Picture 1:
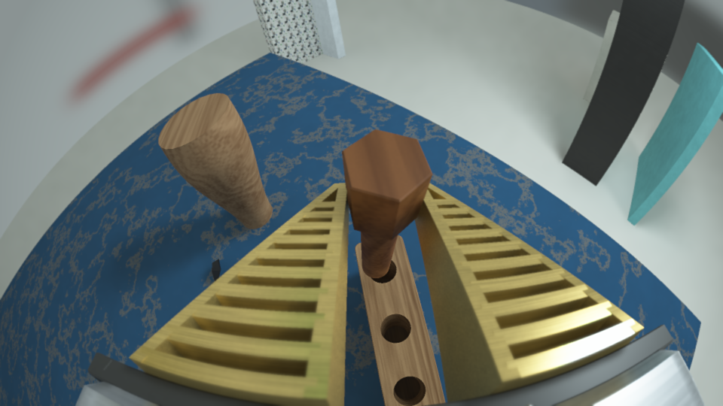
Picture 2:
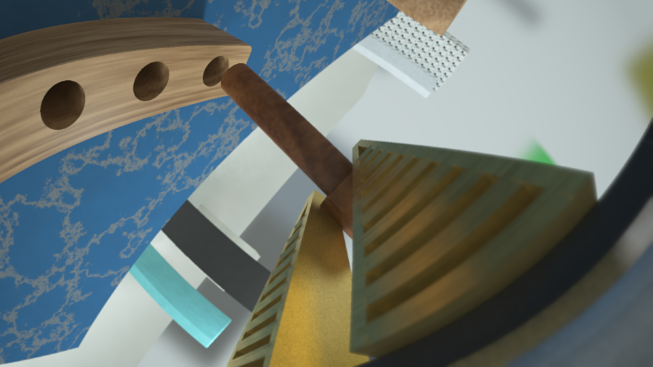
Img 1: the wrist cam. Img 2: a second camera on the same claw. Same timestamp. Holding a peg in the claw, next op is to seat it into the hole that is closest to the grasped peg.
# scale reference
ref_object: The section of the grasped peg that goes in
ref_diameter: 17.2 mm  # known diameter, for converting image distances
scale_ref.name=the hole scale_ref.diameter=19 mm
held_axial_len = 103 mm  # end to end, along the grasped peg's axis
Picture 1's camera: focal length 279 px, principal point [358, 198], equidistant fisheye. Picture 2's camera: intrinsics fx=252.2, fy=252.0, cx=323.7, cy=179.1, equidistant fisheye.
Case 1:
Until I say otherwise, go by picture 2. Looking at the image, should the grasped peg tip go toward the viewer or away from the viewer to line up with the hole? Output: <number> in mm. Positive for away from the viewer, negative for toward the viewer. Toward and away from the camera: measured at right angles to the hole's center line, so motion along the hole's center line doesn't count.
3.2

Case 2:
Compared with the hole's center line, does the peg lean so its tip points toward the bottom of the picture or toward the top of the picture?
up

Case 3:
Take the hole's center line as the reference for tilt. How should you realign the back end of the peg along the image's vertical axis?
Tilt it up

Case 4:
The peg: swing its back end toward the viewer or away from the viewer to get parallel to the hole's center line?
away

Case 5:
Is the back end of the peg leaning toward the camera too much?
Yes
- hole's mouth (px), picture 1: [382, 270]
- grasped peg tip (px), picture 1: [375, 265]
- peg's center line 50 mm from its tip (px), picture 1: [379, 233]
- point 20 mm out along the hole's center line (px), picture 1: [380, 258]
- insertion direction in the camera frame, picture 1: [0.13, 0.59, 0.80]
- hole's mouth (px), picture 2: [216, 71]
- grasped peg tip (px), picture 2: [234, 77]
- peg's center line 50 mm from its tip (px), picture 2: [302, 142]
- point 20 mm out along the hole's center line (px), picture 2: [241, 88]
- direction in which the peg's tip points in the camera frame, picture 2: [-0.70, -0.70, 0.12]
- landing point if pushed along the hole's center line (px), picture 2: [216, 65]
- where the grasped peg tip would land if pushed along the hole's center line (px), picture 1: [377, 273]

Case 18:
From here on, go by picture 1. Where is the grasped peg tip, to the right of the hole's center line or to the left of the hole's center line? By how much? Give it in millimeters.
left, 3.8 mm

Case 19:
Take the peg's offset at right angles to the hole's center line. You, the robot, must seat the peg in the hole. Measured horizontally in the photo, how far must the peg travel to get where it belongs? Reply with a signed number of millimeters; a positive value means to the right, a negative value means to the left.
+3.8 mm
